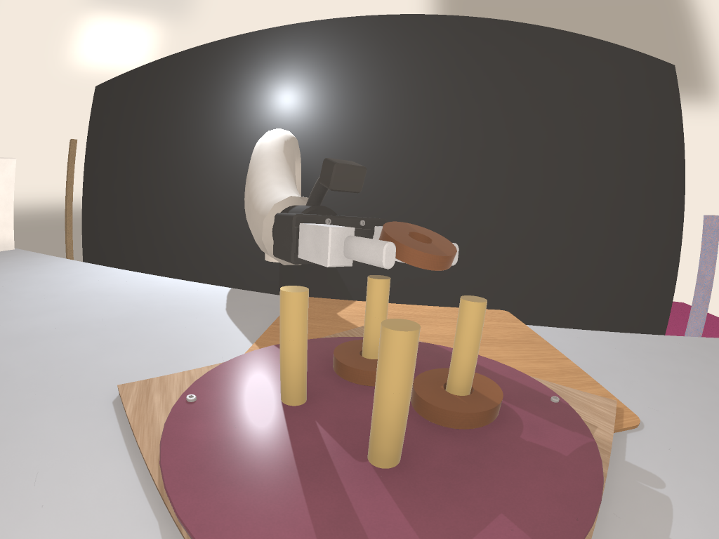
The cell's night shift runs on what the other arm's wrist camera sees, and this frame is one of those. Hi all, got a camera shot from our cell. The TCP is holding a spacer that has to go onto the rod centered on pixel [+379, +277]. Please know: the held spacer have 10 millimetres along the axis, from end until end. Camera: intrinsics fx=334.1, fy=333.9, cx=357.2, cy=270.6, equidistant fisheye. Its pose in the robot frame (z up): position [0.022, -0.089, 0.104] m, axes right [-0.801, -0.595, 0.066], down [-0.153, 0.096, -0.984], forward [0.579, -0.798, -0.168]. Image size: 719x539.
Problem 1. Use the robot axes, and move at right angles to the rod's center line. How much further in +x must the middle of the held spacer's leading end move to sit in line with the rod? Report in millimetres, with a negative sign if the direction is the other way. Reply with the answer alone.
9.1
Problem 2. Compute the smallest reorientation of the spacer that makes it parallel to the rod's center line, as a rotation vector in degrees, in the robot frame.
[7, 19, 0]
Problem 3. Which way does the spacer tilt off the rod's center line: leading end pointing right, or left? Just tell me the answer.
Left
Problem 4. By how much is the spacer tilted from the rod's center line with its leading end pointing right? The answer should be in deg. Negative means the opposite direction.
-13
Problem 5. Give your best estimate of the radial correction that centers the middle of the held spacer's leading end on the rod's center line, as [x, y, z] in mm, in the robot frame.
[9.1, 26.6, 0.0]
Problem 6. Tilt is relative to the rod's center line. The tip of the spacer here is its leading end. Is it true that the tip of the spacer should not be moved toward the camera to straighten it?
No
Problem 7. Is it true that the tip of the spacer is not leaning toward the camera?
Yes
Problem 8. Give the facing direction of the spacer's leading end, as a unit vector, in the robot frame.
[0.32, -0.12, -0.94]
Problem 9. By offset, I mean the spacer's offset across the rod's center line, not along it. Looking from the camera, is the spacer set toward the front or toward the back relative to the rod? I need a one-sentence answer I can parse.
It is set toward the back.
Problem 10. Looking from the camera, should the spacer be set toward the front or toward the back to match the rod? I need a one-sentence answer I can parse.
It should be set toward the front.
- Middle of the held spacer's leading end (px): [415, 251]
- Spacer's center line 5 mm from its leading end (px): [418, 244]
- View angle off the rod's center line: 80 degrees
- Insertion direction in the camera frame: [-0.07, 0.98, 0.17]
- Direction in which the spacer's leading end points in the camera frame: [-0.25, 0.86, 0.44]
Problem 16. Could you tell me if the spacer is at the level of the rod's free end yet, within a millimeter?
No
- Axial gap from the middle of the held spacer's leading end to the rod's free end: 15.1 mm
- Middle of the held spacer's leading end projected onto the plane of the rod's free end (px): [413, 274]
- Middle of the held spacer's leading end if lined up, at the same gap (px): [381, 251]
